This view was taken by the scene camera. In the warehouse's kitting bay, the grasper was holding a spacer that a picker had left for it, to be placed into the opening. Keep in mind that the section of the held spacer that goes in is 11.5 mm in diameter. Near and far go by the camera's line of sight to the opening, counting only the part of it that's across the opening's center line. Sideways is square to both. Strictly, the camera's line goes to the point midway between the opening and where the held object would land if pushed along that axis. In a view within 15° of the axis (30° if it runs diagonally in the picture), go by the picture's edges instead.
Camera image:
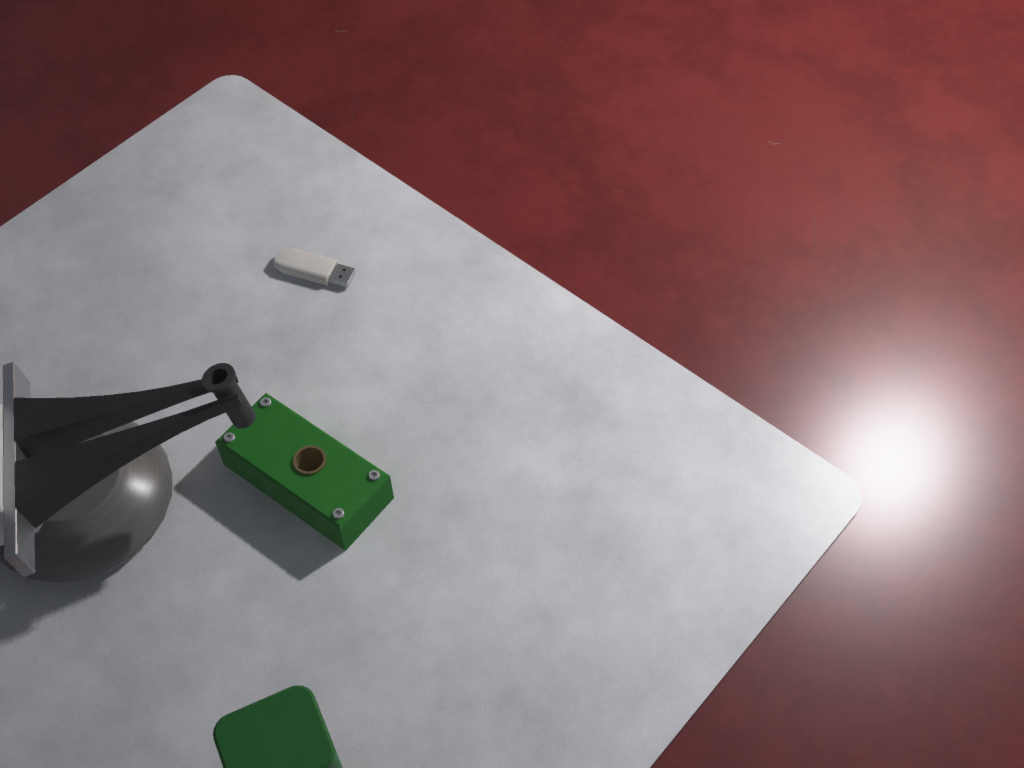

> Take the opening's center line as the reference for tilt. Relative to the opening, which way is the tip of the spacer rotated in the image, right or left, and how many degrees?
Right, 9 degrees
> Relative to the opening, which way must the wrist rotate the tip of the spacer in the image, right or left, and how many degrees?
Left, 9 degrees
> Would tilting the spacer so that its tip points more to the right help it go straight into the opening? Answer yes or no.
no
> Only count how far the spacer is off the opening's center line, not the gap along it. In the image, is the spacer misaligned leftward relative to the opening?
Yes
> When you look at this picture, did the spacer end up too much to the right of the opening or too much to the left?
left
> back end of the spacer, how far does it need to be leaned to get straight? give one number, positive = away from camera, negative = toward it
-7°
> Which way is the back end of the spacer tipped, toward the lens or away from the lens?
Away from the lens
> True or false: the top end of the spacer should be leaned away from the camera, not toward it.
False
